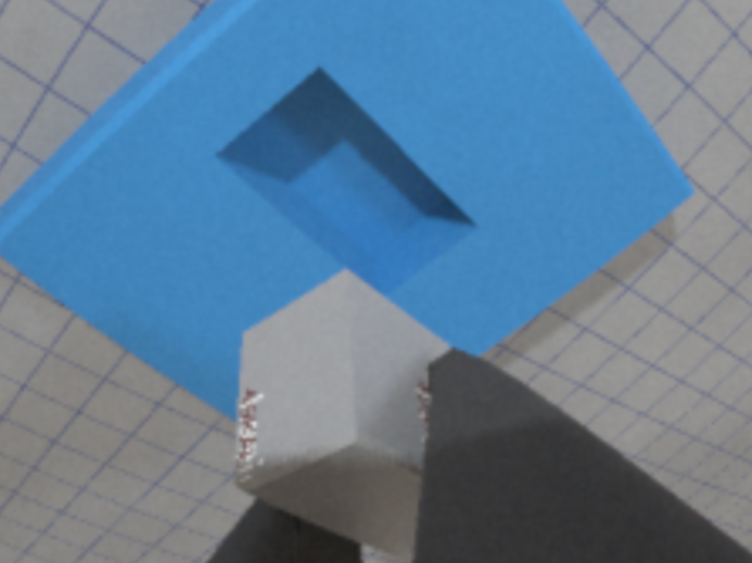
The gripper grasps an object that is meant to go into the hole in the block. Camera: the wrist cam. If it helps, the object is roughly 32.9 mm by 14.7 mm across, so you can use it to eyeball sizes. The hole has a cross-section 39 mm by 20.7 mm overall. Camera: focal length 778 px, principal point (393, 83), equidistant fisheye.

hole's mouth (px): (353, 194)
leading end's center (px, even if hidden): (394, 366)
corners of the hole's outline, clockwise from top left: (214, 155), (320, 65), (478, 226), (382, 298)
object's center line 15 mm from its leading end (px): (406, 480)
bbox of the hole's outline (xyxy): [214, 65, 478, 298]
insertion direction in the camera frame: [-0.17, -0.41, 0.90]
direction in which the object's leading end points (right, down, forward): [-0.08, -0.53, 0.85]
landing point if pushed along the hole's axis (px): (352, 193)
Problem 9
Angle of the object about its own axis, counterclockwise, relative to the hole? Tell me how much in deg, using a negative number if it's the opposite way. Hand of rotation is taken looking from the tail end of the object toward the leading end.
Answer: 1
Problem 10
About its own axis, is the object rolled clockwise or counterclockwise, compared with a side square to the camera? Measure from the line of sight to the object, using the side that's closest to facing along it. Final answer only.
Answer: counterclockwise
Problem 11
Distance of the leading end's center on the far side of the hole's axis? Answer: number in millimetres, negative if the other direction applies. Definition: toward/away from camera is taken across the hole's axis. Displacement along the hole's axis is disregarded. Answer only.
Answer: -0.2
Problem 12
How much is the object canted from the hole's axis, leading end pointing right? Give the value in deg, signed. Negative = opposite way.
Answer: 6
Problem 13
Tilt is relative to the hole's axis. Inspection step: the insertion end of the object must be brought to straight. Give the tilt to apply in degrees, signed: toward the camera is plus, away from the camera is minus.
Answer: -6°
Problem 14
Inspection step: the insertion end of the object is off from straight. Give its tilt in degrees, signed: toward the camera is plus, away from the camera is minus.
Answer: 6°
